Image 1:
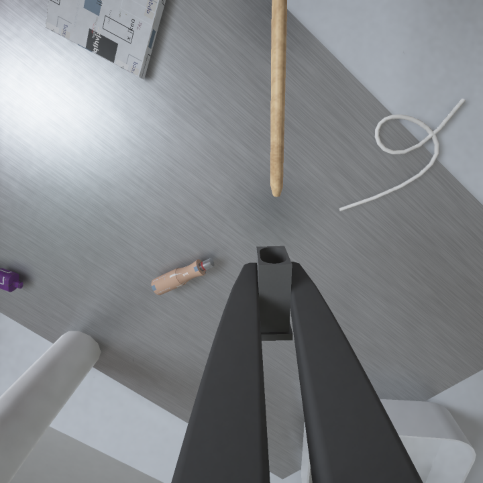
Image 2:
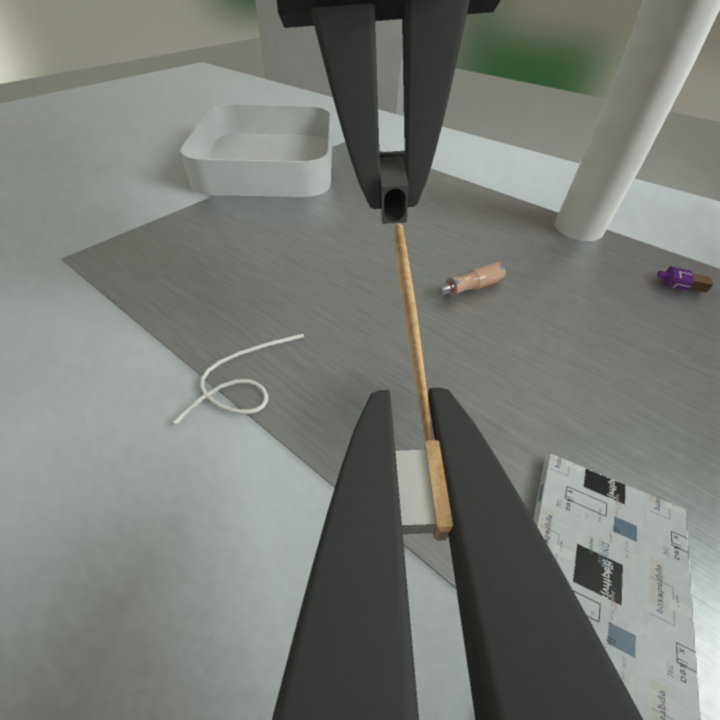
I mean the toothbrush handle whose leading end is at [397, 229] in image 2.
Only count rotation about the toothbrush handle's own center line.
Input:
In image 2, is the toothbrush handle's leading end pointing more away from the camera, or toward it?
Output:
Away
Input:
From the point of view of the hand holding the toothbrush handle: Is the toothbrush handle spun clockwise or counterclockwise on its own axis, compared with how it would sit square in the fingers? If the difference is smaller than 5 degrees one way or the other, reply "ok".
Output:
ok
